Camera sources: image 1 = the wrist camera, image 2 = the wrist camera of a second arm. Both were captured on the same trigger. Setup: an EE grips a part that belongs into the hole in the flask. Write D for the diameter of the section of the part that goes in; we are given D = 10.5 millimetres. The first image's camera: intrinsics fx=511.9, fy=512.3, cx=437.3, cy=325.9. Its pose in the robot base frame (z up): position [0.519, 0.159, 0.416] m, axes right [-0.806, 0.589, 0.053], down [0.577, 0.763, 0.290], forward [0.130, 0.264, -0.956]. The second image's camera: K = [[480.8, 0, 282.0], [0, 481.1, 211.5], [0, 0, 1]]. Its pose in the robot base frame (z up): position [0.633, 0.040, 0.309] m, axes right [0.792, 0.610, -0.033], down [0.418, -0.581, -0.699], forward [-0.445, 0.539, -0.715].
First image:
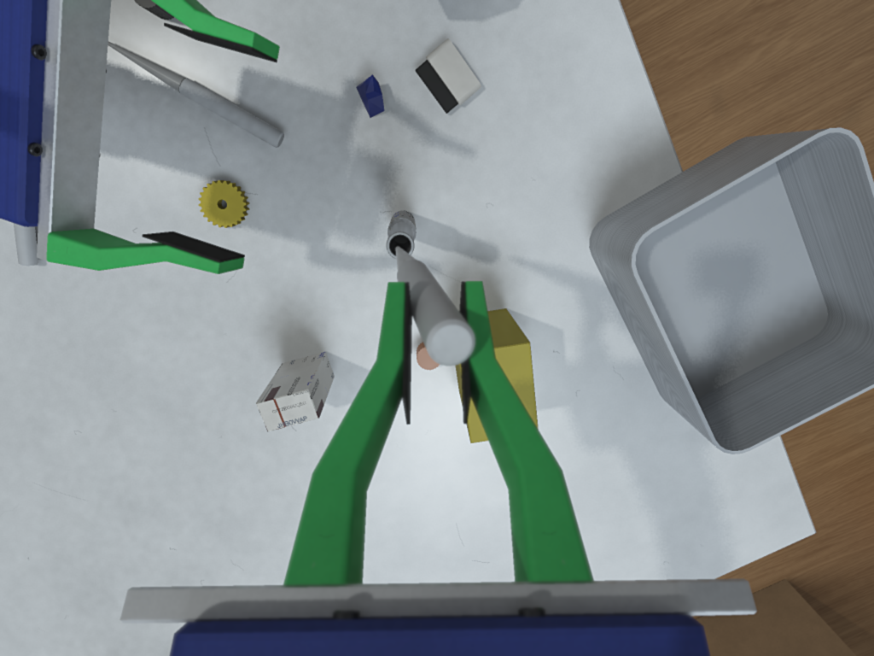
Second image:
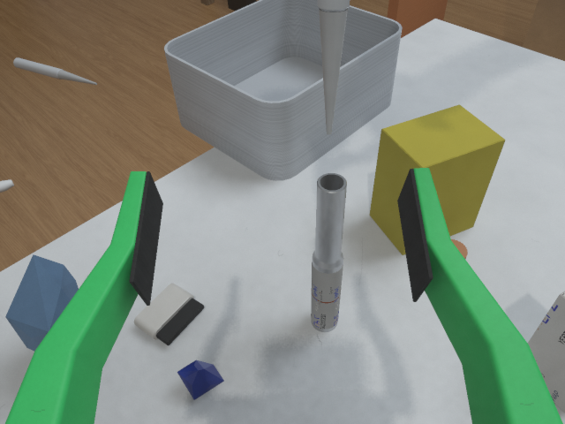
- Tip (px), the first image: (397, 248)
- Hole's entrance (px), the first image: (400, 245)
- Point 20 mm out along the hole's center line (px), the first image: (399, 251)
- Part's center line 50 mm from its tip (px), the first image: (412, 274)
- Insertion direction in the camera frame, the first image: [-0.05, -0.29, 0.96]
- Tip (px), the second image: (328, 133)
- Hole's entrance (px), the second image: (331, 182)
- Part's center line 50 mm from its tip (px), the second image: (333, 12)
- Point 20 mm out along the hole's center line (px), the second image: (333, 148)
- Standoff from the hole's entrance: 0.0293 m
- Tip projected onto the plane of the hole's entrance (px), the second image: (326, 184)
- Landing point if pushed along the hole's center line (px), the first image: (399, 240)

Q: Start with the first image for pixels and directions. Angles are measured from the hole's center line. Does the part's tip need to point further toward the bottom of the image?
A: Yes

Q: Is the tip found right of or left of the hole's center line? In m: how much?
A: Left, 0.0005 m

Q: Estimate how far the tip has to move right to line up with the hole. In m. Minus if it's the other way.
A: +0.0005

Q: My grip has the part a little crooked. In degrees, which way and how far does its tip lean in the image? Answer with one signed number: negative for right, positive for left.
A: 7°

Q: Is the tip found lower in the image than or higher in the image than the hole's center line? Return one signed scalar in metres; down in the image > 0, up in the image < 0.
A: -0.0028

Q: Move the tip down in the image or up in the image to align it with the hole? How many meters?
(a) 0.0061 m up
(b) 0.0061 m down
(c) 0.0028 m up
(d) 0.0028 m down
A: d
